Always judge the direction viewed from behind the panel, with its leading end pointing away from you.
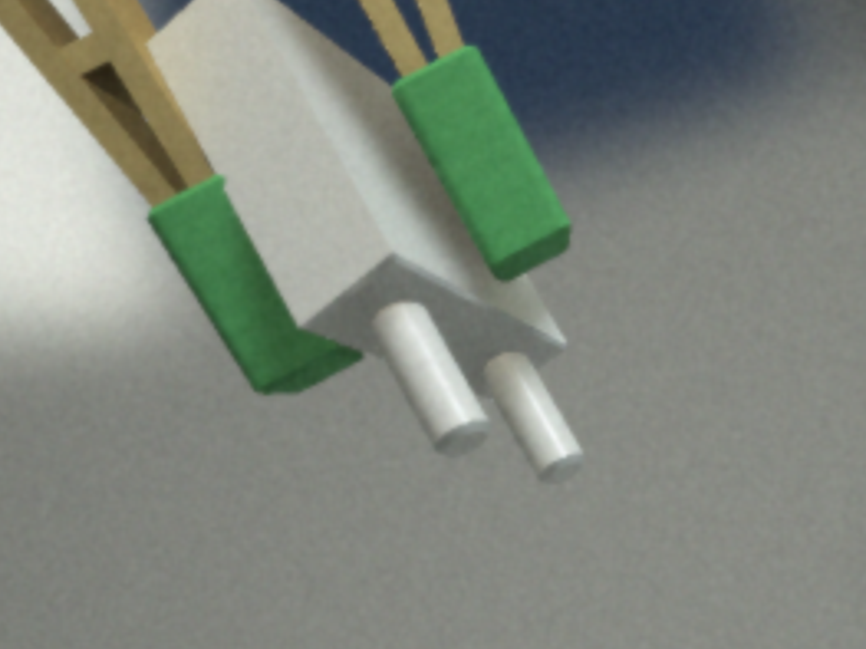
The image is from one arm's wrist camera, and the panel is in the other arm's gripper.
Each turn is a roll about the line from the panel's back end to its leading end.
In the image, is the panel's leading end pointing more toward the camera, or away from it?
Toward

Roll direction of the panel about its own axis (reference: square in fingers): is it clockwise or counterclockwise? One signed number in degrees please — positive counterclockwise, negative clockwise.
-17.1
